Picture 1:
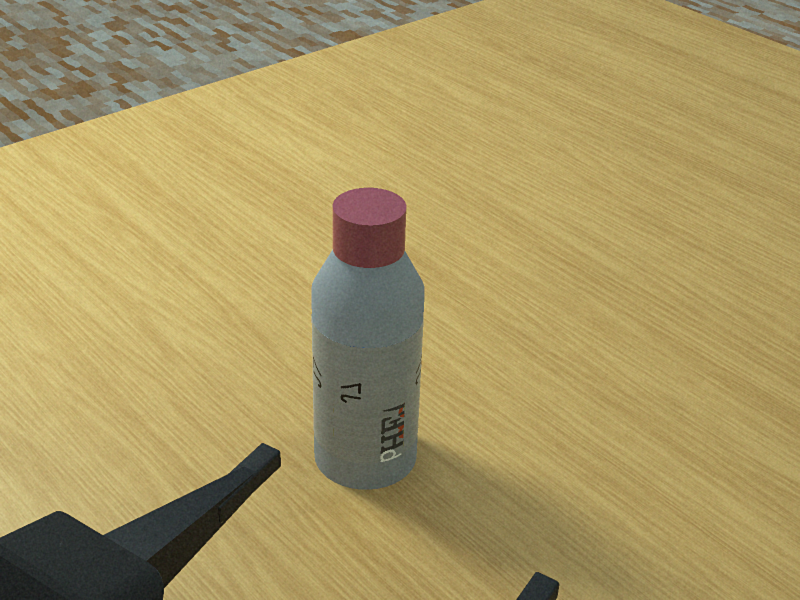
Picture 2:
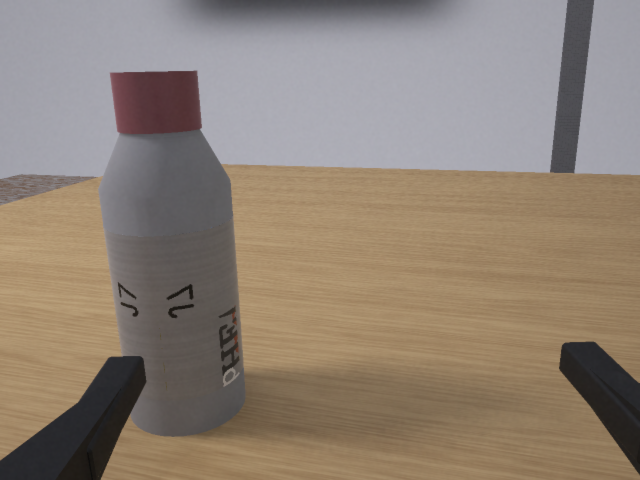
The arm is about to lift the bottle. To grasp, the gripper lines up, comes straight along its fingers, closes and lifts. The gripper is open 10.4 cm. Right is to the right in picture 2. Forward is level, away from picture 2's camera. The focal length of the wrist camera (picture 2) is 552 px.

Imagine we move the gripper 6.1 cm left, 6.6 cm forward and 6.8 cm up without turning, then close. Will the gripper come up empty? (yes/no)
no
